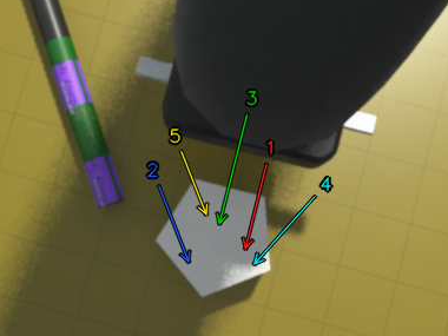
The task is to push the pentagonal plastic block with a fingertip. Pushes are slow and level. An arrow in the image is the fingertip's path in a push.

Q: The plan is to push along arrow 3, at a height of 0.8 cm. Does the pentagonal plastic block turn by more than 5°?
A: No.
